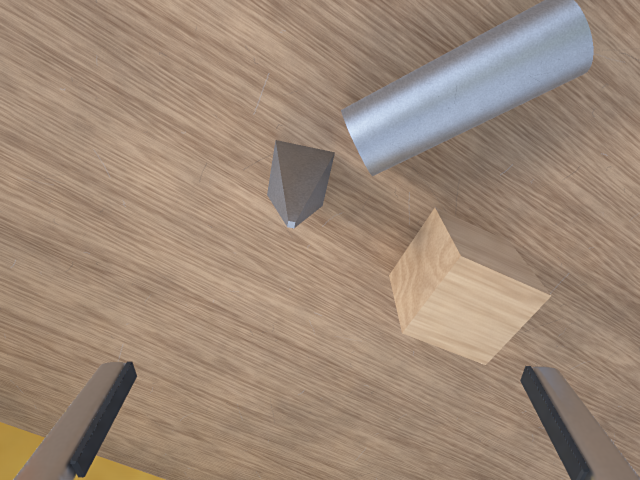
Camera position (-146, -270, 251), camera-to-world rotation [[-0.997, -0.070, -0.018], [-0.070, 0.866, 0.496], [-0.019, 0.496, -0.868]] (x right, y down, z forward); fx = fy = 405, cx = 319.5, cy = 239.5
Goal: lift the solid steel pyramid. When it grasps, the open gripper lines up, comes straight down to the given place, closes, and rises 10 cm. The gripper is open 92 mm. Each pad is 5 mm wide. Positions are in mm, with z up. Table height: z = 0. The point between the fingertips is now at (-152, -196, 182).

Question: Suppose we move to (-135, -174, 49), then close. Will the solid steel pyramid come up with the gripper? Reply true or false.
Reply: true

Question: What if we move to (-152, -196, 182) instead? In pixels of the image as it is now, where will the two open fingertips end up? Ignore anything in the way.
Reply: (137, 368) and (523, 372)

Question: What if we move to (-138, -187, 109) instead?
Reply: (179, 242) and (406, 243)

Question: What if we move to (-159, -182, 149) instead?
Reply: (205, 320) and (487, 323)

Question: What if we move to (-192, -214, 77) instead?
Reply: (318, 163) and (526, 163)

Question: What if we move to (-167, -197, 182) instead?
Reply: (200, 367) and (590, 372)

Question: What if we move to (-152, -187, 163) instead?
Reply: (168, 338) and (483, 341)

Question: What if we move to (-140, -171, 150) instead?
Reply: (151, 344) and (425, 346)
